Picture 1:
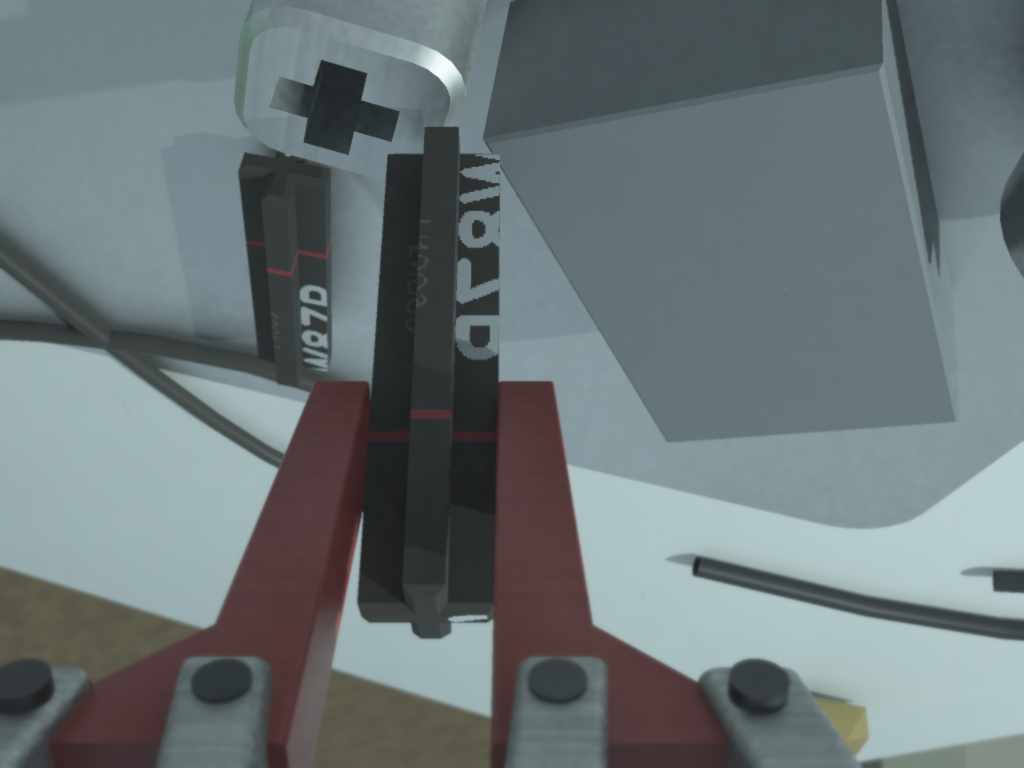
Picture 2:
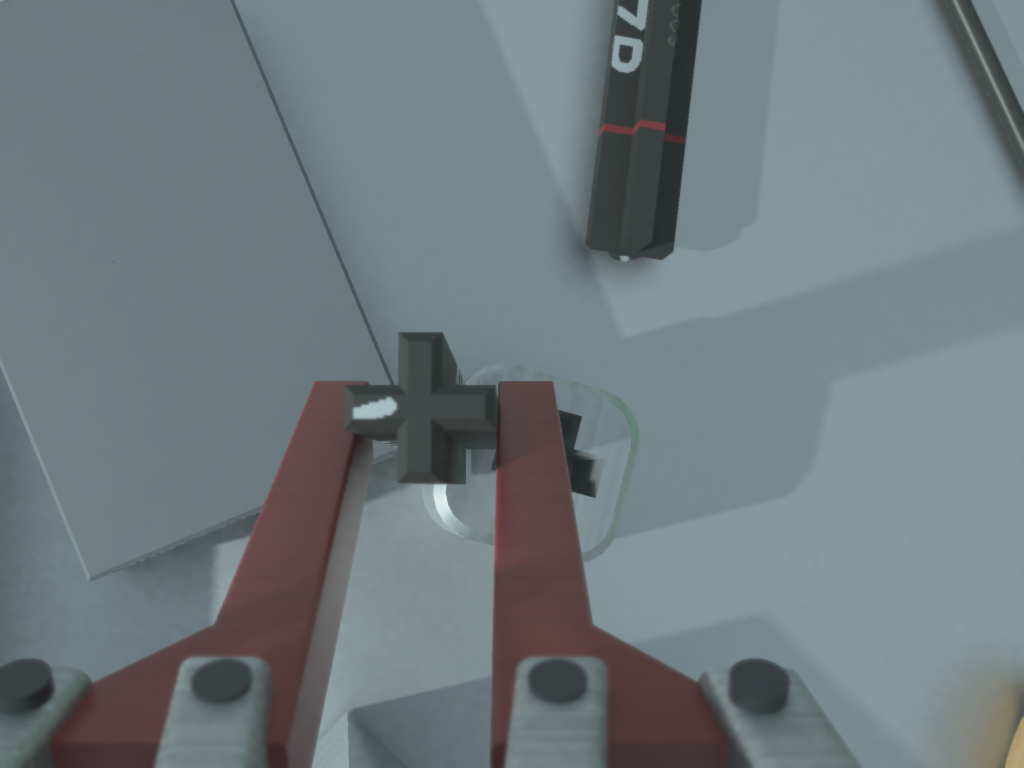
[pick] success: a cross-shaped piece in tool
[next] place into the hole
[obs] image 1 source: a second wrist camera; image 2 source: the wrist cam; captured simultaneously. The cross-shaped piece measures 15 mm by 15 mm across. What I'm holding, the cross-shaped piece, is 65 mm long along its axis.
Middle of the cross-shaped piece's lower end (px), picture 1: (444, 159)
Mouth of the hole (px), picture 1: (334, 109)
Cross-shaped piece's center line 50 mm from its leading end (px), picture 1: (432, 495)
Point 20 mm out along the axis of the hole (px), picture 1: (300, 226)
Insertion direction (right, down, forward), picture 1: [0.14, -0.85, 0.50]
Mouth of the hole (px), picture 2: (548, 463)
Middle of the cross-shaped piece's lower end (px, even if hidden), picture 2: (451, 435)
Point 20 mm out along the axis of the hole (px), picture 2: (573, 460)
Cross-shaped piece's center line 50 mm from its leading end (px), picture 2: (429, 415)
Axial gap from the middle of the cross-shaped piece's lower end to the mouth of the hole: 3 mm
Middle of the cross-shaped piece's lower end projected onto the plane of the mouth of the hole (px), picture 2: (450, 435)
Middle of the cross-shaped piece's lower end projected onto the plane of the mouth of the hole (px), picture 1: (448, 142)

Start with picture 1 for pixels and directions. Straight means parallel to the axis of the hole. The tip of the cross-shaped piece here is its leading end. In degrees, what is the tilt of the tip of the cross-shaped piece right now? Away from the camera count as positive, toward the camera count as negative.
+2.1°

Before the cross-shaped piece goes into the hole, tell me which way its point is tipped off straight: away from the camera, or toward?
Away

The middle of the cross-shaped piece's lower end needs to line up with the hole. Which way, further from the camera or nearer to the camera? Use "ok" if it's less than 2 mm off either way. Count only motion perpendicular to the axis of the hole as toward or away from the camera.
ok

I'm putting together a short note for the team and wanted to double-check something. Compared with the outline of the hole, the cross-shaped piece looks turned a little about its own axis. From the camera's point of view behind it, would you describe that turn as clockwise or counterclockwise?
Counterclockwise

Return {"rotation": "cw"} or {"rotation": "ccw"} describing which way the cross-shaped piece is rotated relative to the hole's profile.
{"rotation": "ccw"}

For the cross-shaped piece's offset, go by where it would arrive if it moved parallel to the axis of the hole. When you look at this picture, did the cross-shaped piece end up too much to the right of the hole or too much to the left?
right

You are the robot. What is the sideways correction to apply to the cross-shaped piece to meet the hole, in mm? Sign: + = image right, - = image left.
-16 mm
